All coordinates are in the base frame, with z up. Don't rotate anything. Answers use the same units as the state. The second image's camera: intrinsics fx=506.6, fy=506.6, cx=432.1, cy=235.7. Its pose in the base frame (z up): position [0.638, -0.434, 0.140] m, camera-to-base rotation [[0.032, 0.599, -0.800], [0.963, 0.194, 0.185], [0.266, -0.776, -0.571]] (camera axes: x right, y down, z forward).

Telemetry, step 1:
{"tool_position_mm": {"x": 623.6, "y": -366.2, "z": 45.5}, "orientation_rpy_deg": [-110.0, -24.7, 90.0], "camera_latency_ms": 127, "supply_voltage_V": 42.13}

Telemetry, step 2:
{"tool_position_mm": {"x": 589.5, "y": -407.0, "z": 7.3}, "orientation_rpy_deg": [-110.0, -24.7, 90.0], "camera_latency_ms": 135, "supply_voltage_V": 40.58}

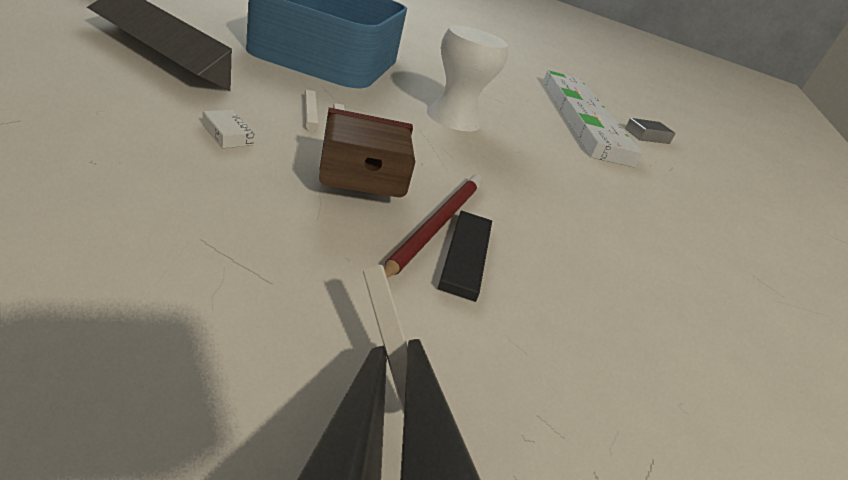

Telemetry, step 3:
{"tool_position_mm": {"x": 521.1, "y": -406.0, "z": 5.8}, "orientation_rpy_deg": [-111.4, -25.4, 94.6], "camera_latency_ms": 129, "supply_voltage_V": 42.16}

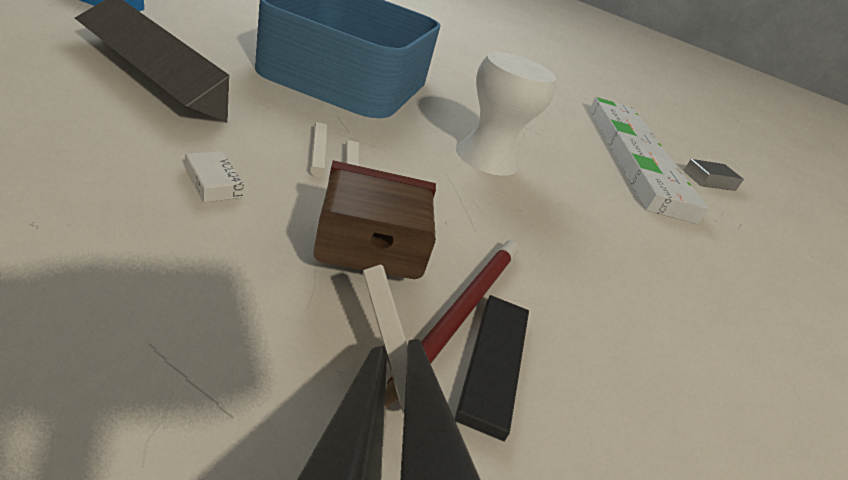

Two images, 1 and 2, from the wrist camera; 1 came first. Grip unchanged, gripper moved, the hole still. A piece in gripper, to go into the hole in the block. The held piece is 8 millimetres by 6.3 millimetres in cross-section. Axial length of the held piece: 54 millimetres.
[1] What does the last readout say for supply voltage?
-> 42.16 V
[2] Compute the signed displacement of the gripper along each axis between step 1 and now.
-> {"x": -102.5, "y": -39.8, "z": -39.7}
